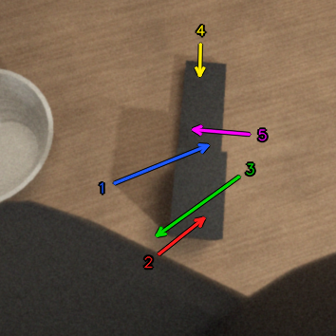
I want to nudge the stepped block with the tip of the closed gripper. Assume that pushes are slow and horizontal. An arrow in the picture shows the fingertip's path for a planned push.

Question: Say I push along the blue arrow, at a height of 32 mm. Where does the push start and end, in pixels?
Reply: From (114, 183) to (207, 145)

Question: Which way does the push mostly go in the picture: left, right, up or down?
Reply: right

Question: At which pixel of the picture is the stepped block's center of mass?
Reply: (198, 173)

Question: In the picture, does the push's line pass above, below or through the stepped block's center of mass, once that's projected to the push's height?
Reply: Above it

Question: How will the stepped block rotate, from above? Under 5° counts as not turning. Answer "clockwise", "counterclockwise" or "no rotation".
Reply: clockwise
